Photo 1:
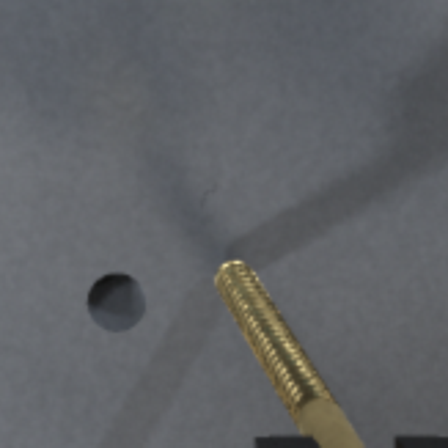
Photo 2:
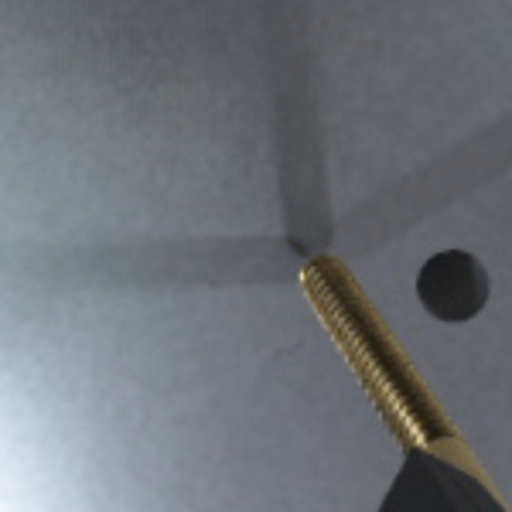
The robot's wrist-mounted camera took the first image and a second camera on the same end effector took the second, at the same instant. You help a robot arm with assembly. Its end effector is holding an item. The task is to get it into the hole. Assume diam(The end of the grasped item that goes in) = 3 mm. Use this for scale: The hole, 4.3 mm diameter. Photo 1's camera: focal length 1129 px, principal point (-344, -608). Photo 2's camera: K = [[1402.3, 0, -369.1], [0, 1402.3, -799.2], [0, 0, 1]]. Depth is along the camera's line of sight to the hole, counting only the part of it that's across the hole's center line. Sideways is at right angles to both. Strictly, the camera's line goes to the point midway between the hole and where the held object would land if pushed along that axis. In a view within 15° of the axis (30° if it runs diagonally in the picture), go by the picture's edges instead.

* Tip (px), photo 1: (235, 280)
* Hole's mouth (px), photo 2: (453, 286)

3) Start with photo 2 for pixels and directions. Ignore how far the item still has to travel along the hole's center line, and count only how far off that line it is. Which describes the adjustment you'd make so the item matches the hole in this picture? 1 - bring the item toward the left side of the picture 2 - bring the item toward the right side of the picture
2

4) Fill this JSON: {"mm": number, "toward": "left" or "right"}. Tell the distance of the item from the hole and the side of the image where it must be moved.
{"mm": 5.9, "toward": "right"}
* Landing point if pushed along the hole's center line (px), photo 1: (226, 266)
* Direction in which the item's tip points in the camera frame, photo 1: [0.05, 0.03, 1.00]
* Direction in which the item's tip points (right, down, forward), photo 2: [-0.03, -0.05, 1.00]
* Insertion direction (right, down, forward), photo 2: [0.00, 0.00, 1.00]
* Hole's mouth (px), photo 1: (116, 302)
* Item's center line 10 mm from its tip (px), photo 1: (308, 400)
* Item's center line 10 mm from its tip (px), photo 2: (425, 435)
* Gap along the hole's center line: 1.3 mm

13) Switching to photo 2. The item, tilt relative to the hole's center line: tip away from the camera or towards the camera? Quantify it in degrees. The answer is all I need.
Towards, 3 degrees
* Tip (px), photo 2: (322, 276)
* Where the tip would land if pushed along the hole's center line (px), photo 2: (312, 259)

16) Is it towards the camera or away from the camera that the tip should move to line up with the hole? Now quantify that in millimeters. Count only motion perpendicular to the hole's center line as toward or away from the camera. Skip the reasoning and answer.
Away, 6.1 mm

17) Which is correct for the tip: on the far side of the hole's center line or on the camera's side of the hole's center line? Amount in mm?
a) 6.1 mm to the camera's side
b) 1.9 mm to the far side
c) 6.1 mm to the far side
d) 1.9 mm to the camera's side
a
